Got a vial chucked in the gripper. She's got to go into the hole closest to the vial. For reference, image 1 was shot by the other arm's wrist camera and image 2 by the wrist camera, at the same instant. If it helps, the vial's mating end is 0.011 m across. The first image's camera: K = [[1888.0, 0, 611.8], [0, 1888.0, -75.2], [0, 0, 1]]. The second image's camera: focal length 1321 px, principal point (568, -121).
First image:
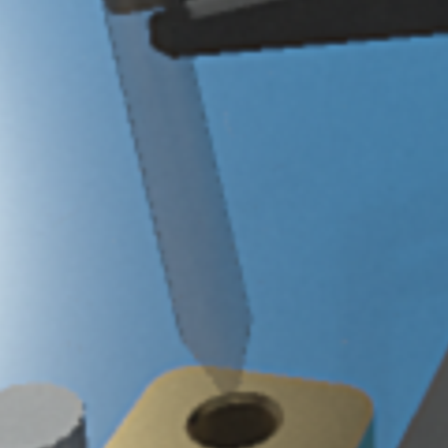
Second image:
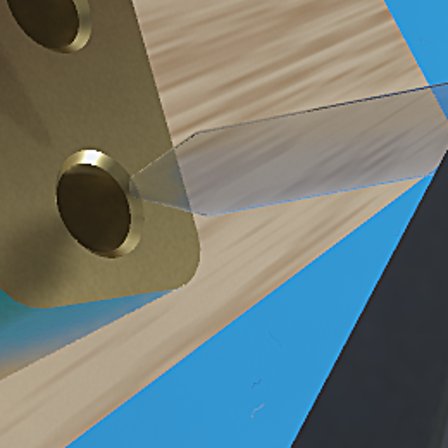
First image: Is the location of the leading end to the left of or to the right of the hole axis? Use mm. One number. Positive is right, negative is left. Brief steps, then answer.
Leading end at (230, 389), hole at (234, 420)
Gap along the axis ≈ 5.6 mm
Pushed straight in, it lands at (232, 420)
Its miss has a component of 2.1 px left
Scale that way ≈ 6.72 px/mm
Offset = 2.1 / 6.72 = 0.3 mm
So: -0.3
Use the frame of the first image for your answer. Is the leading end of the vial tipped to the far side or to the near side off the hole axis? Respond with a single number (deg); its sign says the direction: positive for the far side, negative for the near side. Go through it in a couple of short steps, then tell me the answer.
If it were straight, the vial would be seen about 55° from end-on
It's seen about 73° from end-on
Its rear end leans 73 - 55 = 18° to the far side, so its leading end points to the near side
So: -18
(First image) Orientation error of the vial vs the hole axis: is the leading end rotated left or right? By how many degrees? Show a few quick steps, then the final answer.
Leading end at (230, 389)
50 mm back along its center line: (156, 71)
If it were straight, that would be at (207, 95)
The difference has a component of 50.7 px left
At about 7.08 px/mm, that's 50.7 / 7.08 = 7.2 mm
Its rear end leans asin(7.2 / 50) = 8° that way, so its leading end points right
So: 8 degrees right
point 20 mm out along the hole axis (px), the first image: (226, 309)
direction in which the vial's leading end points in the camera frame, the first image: [0.20, 0.97, 0.11]
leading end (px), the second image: (134, 186)
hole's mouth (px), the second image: (101, 203)
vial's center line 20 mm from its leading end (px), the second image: (278, 159)
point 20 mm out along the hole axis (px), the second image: (214, 140)
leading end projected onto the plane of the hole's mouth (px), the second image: (103, 203)
